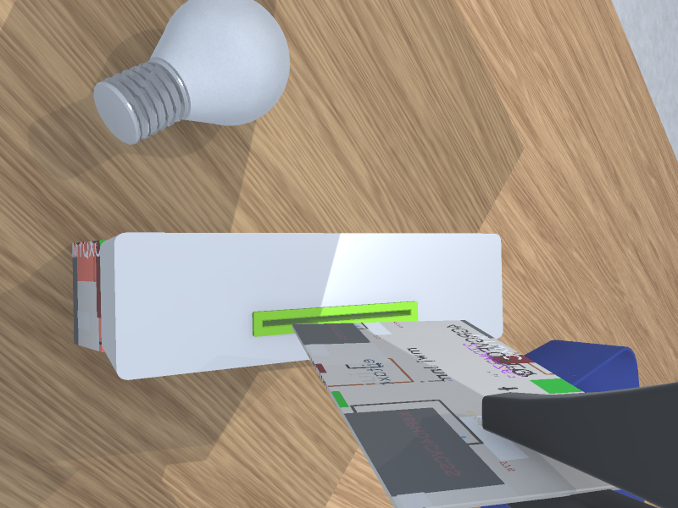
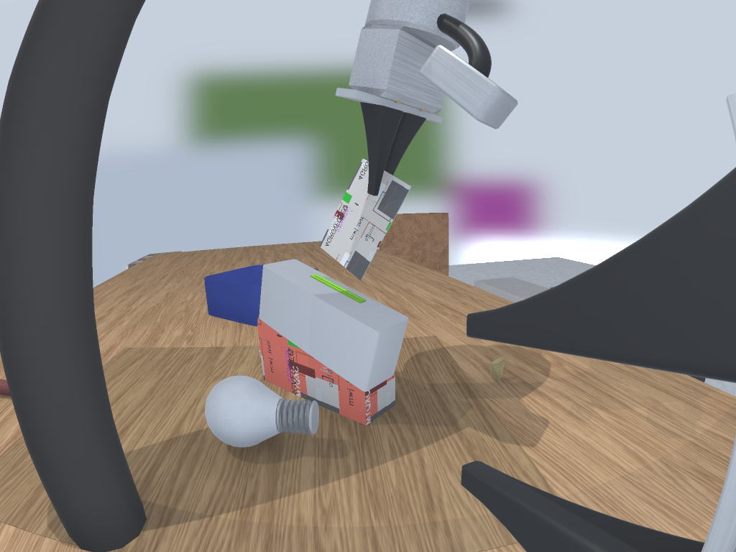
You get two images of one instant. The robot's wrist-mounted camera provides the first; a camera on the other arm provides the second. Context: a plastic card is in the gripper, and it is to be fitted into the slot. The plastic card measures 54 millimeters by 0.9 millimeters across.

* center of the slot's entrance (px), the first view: (342, 317)
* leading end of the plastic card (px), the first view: (381, 323)
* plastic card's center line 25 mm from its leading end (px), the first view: (414, 352)
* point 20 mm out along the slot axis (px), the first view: (373, 323)
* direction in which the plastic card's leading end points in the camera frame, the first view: [-0.25, -0.17, 0.95]
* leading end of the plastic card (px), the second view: (339, 262)
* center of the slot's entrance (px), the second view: (337, 287)
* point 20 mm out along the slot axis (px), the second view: (340, 265)
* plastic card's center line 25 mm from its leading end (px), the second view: (352, 237)
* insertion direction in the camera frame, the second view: [-0.18, 0.92, 0.36]
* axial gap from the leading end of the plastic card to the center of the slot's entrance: 21.8 mm
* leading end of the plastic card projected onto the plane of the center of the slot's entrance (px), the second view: (335, 286)
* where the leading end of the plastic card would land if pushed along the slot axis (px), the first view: (347, 317)
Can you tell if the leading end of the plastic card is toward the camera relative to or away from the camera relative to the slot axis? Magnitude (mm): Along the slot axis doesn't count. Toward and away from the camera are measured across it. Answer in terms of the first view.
away, 1.8 mm
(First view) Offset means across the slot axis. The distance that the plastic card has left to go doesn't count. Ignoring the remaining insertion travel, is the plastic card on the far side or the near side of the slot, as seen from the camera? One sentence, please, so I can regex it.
It is on the far side.
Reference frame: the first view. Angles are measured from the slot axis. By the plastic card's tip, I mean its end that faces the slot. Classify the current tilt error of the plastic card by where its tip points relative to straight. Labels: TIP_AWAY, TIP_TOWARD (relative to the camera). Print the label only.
TIP_AWAY
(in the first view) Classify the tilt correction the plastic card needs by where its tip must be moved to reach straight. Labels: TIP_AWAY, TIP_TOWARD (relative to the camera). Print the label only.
TIP_TOWARD
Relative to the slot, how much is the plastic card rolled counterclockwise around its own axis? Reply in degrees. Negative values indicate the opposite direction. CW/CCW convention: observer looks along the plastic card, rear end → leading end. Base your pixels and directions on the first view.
0
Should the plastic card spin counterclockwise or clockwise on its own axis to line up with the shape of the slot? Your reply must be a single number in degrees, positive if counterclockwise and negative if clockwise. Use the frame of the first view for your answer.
0
